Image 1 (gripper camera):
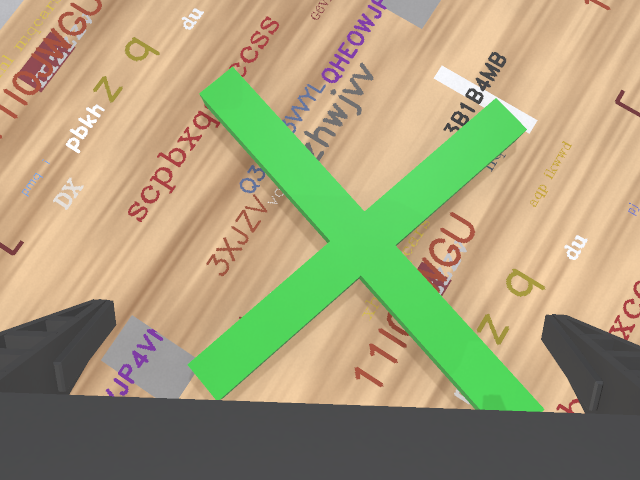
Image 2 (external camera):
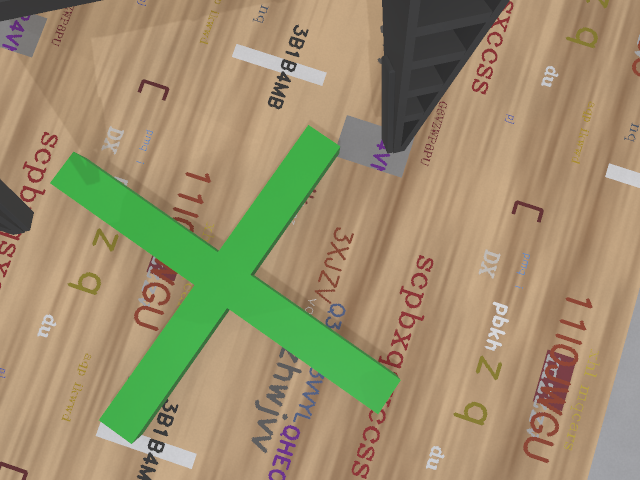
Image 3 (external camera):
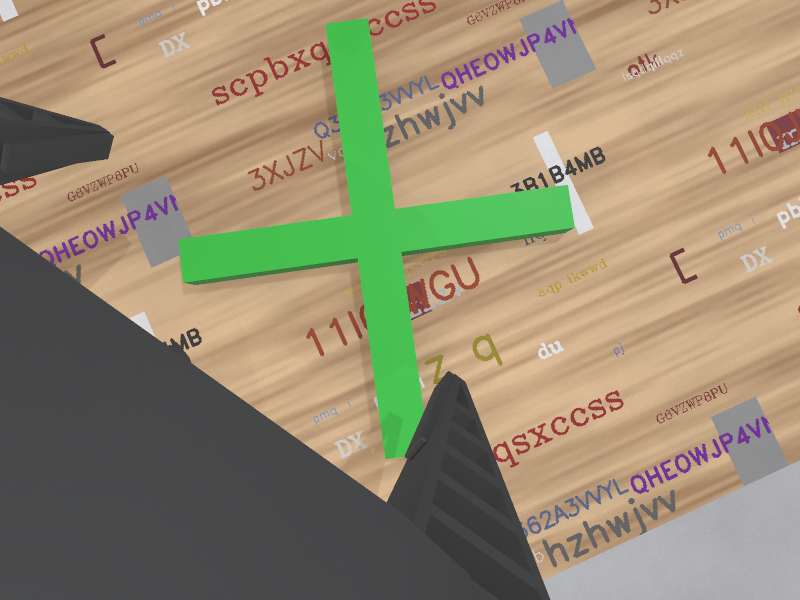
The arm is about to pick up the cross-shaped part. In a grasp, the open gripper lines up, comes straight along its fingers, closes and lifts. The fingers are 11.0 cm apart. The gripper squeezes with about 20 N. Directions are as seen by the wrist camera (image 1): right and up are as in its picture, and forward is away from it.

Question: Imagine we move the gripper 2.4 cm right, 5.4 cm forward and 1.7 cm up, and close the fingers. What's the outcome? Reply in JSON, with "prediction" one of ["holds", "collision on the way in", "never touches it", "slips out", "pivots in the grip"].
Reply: {"prediction": "holds"}
